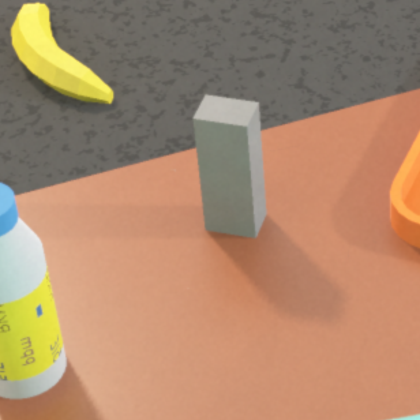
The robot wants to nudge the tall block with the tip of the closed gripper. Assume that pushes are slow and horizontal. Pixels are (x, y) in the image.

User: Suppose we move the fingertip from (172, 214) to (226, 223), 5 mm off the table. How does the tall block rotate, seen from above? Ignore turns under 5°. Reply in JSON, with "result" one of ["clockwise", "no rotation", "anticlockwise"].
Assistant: {"result": "anticlockwise"}
